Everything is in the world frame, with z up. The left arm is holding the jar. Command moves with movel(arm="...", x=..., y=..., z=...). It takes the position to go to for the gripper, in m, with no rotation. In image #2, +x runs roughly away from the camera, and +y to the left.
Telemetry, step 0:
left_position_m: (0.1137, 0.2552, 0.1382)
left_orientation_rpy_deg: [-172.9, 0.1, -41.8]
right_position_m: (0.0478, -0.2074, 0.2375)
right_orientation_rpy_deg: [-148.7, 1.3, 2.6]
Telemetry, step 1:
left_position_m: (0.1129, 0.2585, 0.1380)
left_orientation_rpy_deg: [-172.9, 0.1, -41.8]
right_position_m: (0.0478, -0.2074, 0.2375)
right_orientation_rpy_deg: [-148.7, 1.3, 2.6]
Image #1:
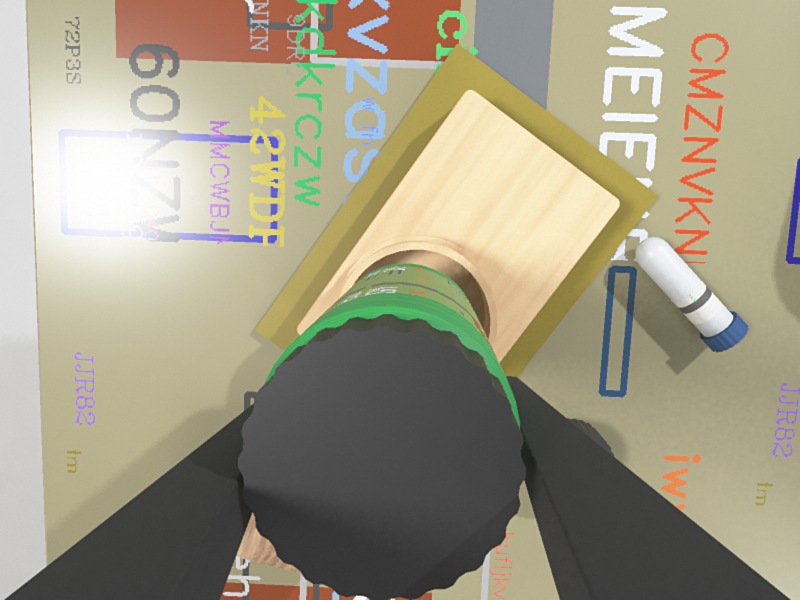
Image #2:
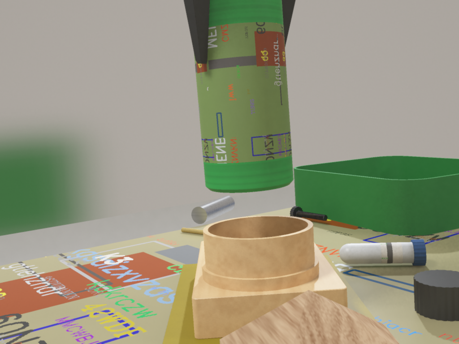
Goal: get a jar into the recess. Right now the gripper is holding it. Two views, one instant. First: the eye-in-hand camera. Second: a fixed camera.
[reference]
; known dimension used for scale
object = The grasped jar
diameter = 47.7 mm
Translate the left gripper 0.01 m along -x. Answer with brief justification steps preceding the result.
Now at (0.1129, 0.2585, 0.1380)
Move by (-0.0100, 0.0000, 0.0000)
x: 0.1129 - 0.0100 = 0.1029
y: 0.2585 + 0.0000 = 0.2585
z: 0.1380 + 0.0000 = 0.1380
Final answer: movel(arm="left", x=0.1029, y=0.2585, z=0.1380)

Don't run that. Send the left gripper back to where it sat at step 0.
movel(arm="left", x=0.1137, y=0.2552, z=0.1382)
